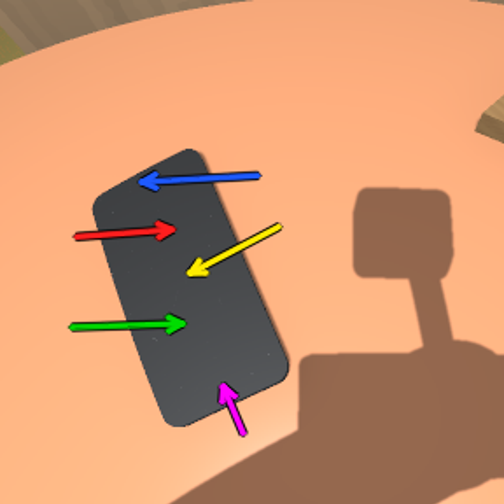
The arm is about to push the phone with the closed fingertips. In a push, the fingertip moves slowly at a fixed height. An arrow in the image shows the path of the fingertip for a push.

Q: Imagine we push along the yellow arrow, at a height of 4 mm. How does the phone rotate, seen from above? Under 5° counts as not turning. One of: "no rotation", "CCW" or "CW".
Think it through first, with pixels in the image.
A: The push goes from (278, 226) to (190, 273).
In the image, it goes mostly left.
The center of mass is at (180, 278).
The push's line passes through the center of mass.
Pushing left, through the center of mass, slides it with almost no turn.
Answer: no rotation
